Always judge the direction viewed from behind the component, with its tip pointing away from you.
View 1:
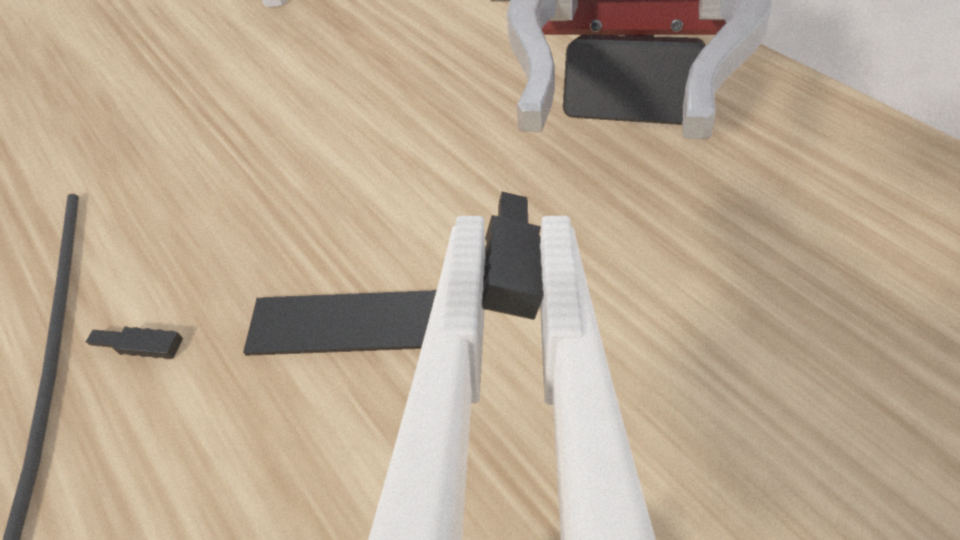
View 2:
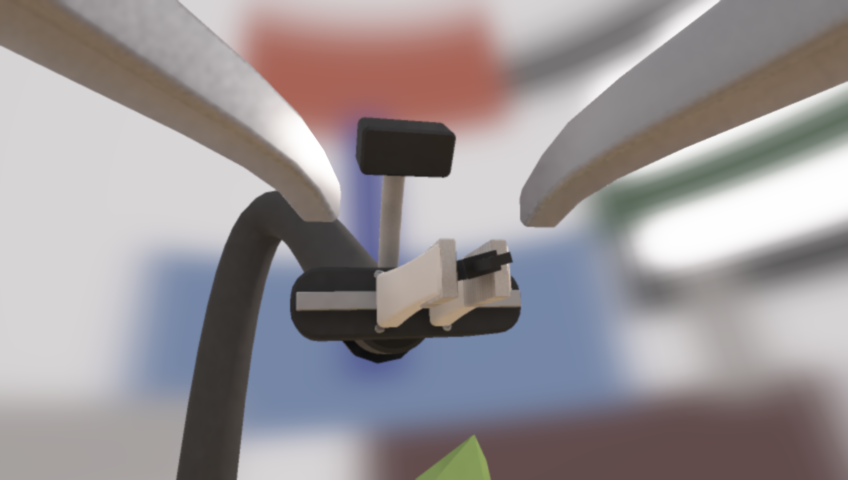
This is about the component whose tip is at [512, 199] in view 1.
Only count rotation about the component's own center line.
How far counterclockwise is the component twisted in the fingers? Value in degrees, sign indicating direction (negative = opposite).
-15

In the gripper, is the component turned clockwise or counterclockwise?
Clockwise

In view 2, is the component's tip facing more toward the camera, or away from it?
Toward
